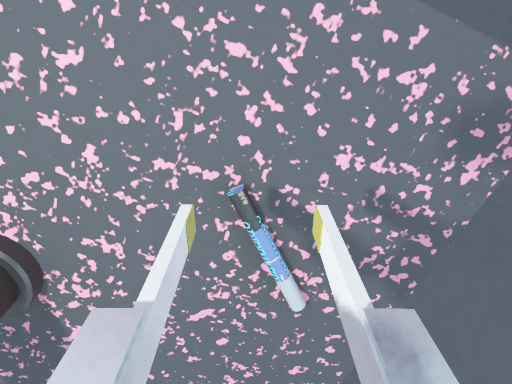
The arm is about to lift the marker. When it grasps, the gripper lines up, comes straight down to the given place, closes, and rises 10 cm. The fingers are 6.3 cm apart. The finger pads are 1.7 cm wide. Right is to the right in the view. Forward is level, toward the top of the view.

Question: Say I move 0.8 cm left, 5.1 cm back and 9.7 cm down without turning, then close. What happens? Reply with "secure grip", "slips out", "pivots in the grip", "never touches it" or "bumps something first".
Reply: secure grip
